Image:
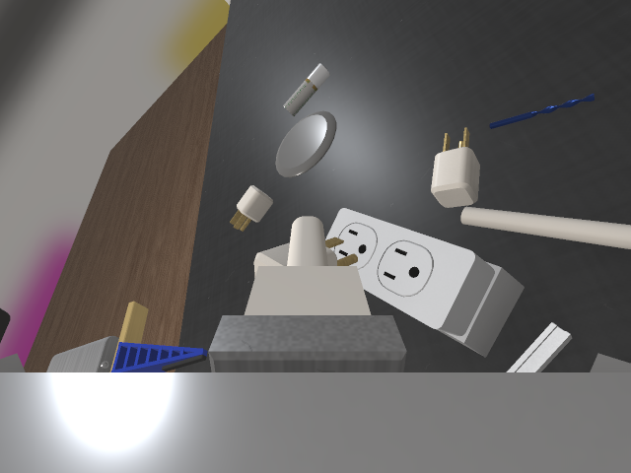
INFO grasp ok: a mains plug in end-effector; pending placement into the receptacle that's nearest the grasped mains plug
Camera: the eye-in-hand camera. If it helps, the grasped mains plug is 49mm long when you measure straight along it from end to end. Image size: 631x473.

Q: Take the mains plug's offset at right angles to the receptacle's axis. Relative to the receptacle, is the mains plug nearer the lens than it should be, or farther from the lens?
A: Nearer
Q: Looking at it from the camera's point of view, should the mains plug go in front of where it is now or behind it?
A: behind
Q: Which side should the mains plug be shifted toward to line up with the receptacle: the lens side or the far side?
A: the far side
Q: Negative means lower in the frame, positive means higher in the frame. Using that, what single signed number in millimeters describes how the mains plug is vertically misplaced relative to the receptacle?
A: -5.9 mm
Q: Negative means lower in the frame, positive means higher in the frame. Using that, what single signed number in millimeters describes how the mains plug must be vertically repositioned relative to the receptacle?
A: +5.9 mm
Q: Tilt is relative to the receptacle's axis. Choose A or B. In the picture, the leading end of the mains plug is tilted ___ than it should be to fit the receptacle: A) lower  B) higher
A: B
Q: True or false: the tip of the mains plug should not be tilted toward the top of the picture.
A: True
